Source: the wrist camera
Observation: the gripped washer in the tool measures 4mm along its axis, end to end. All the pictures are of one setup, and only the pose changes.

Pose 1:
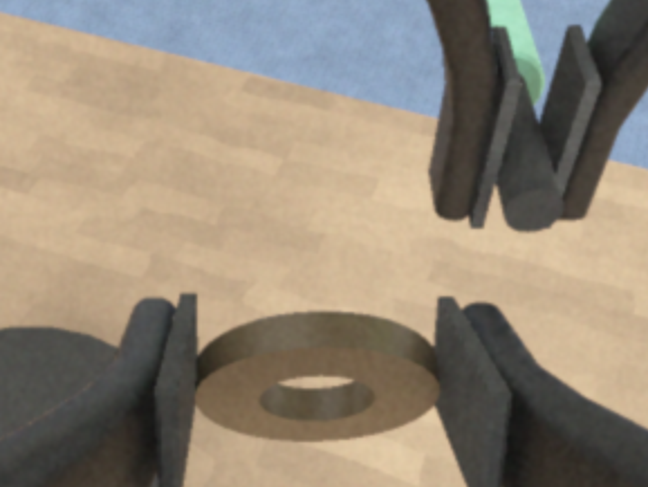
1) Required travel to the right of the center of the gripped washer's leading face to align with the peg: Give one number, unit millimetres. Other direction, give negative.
28
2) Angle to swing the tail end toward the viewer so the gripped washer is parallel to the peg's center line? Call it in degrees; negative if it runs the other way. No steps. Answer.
13
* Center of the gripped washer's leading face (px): (315, 365)
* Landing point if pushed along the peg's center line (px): (308, 204)

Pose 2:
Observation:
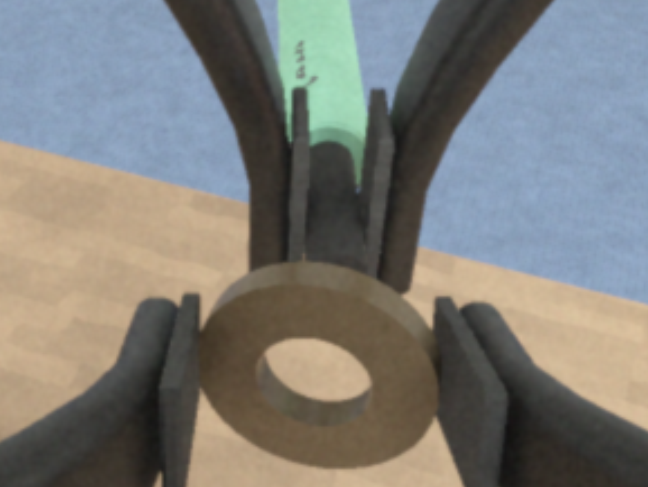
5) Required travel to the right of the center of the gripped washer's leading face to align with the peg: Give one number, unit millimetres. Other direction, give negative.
2
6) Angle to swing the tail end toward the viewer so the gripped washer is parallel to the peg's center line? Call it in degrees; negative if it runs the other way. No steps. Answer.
-2
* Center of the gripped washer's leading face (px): (321, 358)
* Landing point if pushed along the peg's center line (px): (316, 279)

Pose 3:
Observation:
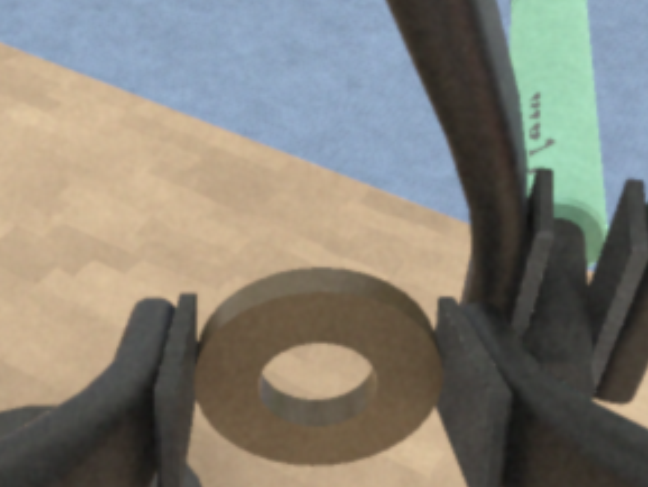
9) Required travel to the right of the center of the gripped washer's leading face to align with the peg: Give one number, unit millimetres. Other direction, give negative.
26
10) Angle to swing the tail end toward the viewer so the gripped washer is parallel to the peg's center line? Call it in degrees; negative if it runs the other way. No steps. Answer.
0
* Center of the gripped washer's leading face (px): (316, 359)
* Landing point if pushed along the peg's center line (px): (320, 342)

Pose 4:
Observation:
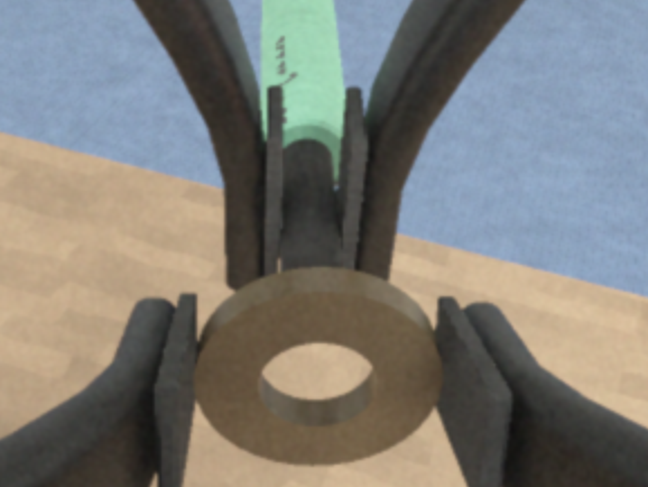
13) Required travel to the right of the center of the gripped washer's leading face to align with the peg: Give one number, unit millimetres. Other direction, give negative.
0
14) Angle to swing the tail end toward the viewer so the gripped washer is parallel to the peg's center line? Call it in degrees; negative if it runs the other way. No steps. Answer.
0
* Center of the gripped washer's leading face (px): (316, 359)
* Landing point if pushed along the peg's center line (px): (312, 279)
